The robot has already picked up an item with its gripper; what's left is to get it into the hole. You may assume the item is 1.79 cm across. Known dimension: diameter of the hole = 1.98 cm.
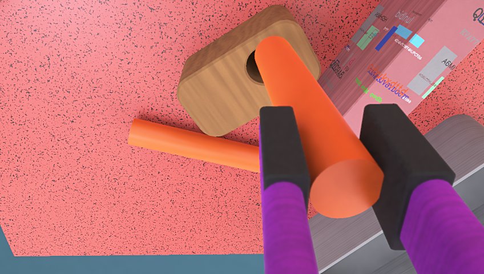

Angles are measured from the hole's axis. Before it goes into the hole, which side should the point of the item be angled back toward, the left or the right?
It should be angled back toward the right.
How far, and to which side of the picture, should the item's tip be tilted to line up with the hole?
3° to the right
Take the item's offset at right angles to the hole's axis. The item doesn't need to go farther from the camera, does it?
Yes, it does.
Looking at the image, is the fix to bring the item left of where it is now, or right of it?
The fix is to bring it left.
